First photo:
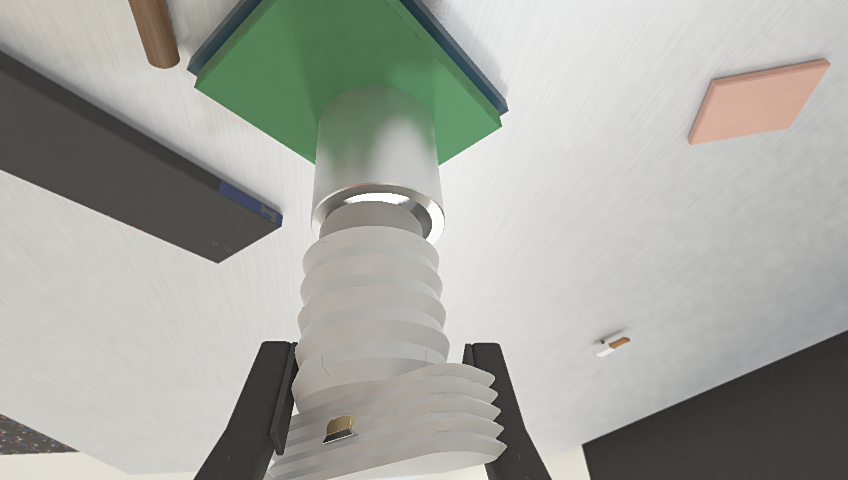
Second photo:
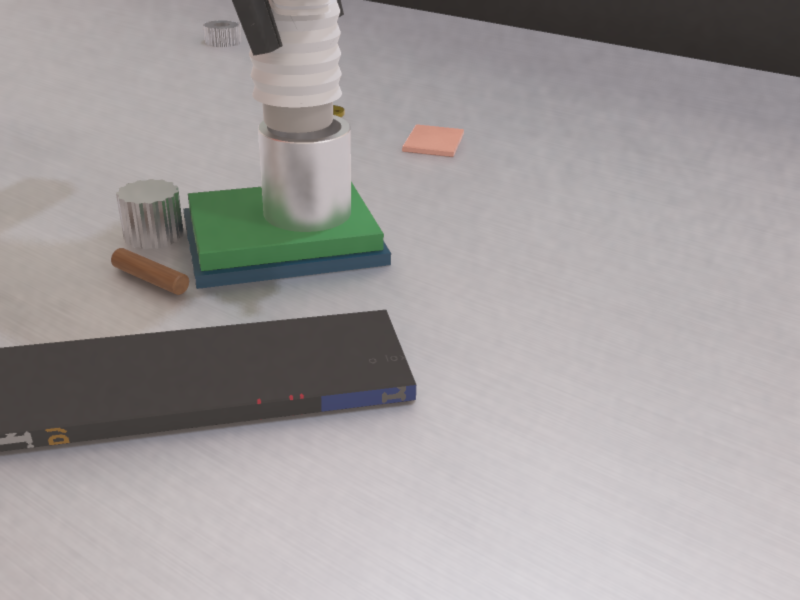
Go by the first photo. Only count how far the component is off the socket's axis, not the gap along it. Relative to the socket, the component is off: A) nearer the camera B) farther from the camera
A
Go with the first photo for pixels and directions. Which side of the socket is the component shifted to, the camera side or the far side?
The camera side, 1 mm.
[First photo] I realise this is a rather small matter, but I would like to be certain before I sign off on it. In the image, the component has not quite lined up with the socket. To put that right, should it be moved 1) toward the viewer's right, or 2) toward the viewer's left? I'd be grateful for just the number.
1
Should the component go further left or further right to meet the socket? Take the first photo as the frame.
right
